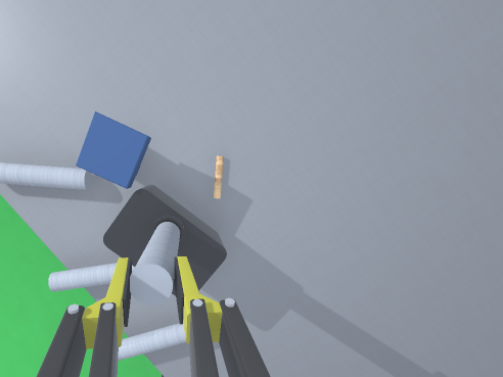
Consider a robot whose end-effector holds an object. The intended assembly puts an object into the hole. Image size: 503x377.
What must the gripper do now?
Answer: It's lined up and straight, so push it straight in.
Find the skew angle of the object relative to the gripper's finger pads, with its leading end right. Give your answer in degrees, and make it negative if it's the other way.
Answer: 8
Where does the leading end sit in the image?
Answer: (167,234)
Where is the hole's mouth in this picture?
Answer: (168,232)
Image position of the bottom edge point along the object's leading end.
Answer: (167,246)
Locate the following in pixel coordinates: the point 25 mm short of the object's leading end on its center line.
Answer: (165,240)
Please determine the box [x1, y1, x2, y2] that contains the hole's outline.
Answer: [155, 220, 180, 244]
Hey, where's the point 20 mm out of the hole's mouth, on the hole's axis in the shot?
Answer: (166,237)
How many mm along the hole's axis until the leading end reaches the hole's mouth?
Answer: Unclear from nearly end-on: roughly 0 to 28 mm. A side view would settle it.
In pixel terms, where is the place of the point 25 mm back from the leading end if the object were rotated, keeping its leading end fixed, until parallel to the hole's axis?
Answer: (165,240)
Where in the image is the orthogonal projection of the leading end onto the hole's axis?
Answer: (167,234)
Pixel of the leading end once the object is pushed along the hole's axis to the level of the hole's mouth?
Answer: (168,232)
